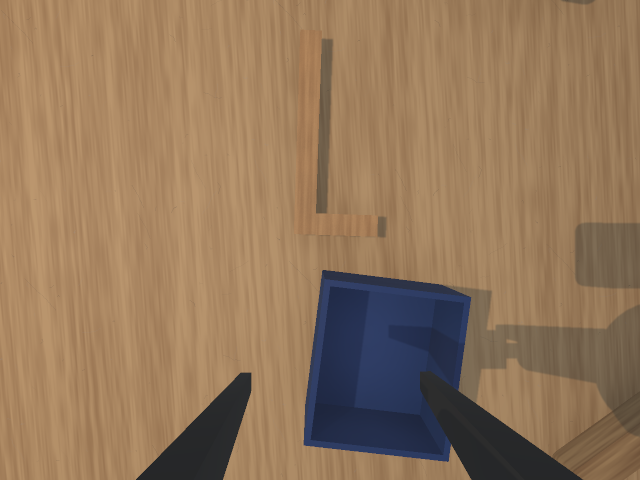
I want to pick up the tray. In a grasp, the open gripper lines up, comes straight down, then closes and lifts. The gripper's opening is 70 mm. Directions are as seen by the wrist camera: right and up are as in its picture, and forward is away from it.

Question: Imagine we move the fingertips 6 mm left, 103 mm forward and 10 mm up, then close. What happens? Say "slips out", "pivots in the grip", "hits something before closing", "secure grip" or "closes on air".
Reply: secure grip
